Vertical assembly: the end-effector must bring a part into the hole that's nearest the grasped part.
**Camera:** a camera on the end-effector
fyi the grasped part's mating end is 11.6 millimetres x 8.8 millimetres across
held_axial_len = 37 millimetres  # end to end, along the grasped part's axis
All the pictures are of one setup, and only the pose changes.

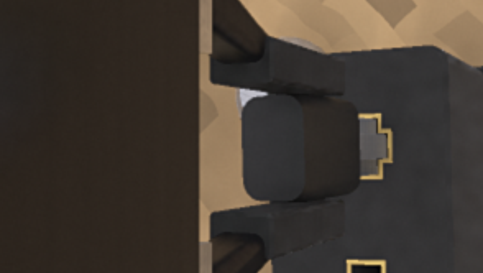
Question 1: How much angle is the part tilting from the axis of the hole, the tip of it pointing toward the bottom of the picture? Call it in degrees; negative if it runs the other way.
0
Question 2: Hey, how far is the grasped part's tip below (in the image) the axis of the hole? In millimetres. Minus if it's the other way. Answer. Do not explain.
0
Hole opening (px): (362, 146)
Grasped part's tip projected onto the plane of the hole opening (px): (363, 147)

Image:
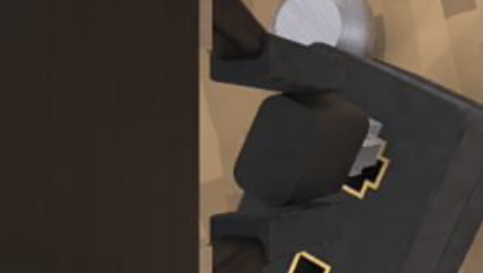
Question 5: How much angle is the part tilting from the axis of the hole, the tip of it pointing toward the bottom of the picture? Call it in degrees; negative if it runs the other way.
-2
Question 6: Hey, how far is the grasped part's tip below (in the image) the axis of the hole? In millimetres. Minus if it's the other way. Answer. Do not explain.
-4
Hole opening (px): (357, 161)
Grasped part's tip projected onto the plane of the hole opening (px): (367, 142)

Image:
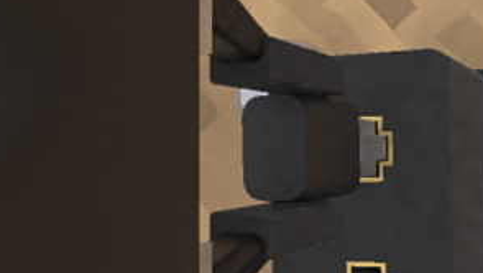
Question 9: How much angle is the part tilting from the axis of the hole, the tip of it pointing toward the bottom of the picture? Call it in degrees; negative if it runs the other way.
0
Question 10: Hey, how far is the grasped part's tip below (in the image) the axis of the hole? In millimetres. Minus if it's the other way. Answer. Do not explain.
0
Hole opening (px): (363, 149)
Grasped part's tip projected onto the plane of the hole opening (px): (363, 148)

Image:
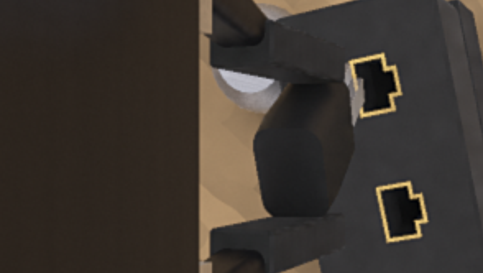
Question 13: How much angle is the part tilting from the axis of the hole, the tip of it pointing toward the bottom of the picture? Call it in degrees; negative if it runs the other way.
-20
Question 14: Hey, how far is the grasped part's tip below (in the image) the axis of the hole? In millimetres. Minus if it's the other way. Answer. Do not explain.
0
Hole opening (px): (372, 85)
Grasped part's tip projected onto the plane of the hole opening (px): (361, 87)

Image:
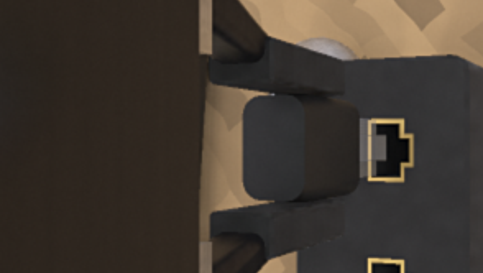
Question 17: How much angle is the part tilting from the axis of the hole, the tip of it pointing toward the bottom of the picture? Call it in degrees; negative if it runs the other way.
0
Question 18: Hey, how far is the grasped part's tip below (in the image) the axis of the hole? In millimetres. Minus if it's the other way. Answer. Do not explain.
-1
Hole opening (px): (385, 150)
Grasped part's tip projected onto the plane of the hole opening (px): (375, 147)

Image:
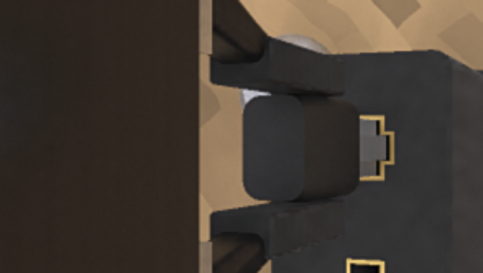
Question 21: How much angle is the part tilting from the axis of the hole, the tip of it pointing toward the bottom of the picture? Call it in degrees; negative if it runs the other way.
0
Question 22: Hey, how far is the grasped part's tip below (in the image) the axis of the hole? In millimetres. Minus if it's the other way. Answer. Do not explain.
0
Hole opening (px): (365, 148)
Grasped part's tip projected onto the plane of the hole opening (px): (365, 148)

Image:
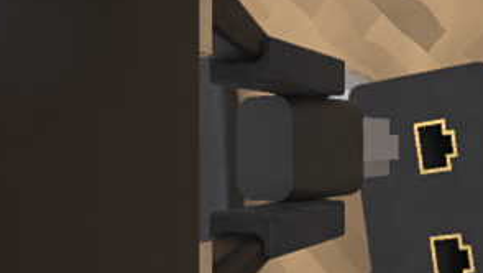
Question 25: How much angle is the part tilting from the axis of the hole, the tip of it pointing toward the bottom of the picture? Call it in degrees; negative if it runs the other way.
0
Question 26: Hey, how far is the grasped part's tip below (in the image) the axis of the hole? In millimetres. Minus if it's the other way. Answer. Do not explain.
0
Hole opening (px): (432, 146)
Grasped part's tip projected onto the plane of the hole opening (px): (431, 146)
